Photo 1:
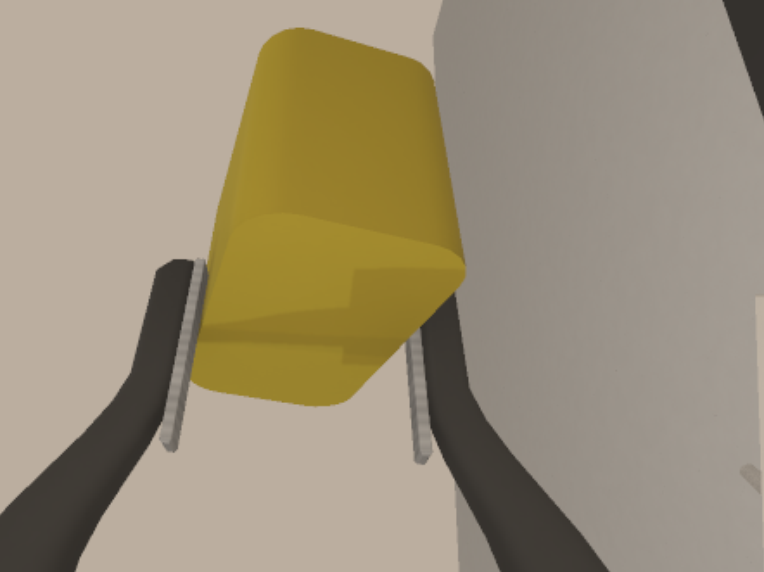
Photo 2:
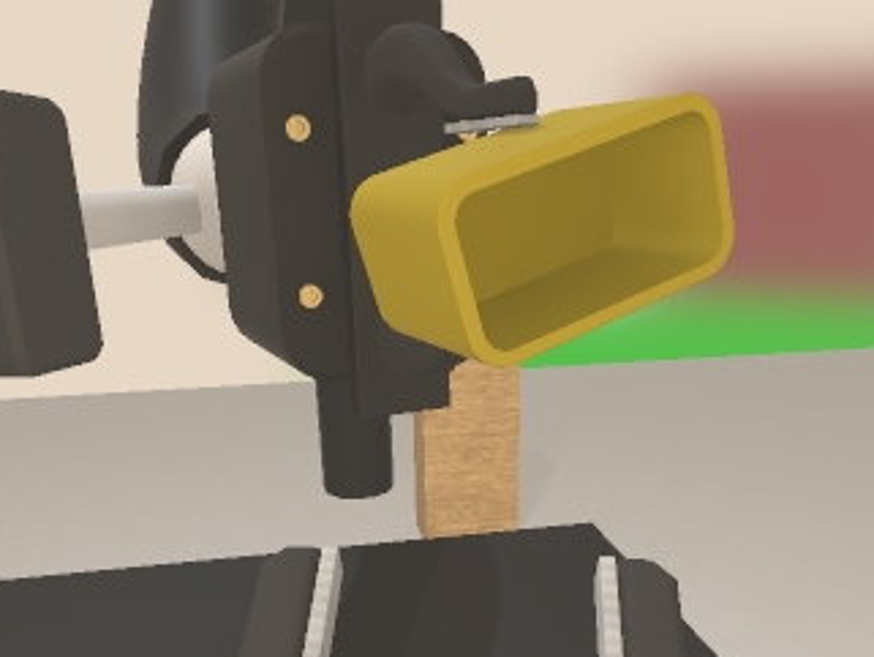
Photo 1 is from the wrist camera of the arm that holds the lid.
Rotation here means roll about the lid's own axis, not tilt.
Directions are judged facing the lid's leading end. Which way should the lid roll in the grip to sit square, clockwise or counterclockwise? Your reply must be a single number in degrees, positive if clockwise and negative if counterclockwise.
+16
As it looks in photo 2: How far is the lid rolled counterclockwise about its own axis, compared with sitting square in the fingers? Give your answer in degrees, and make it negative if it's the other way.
+16
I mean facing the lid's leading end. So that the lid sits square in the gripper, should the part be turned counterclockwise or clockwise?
Clockwise
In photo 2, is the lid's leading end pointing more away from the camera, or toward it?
Toward
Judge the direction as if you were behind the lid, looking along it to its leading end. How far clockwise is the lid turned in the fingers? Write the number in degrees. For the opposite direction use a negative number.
+16
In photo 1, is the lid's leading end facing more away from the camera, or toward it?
Away
